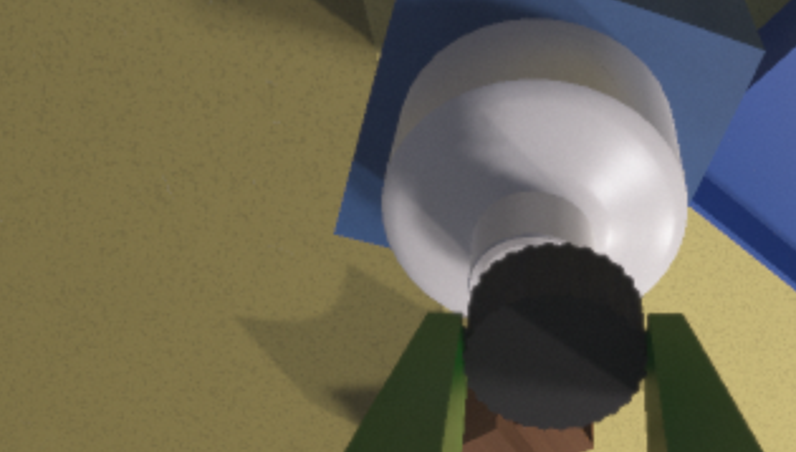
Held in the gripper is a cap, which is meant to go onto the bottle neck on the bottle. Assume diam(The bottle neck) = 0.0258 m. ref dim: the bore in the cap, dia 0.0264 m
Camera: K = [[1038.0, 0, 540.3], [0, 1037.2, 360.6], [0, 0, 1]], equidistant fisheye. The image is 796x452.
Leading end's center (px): (555,313)
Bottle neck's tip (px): (532,287)
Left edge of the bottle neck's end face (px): (470,286)
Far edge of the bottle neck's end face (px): (531,334)
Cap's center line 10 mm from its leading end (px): (555,351)
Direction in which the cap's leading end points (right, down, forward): [0.01, -0.67, 0.74]
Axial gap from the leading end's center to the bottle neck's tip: 23.6 mm
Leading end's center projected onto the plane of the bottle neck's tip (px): (555,233)

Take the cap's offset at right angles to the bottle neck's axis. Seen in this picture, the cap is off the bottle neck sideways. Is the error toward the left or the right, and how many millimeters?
Toward the right, 4.4 mm

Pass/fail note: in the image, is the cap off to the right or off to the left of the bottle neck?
Off to the right

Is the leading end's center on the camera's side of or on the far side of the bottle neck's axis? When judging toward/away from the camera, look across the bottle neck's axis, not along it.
Camera's side

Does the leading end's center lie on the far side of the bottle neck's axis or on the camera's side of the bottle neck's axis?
Camera's side

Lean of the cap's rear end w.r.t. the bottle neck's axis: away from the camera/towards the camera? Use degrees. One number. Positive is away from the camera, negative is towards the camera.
0
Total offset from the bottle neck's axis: 14.0 mm
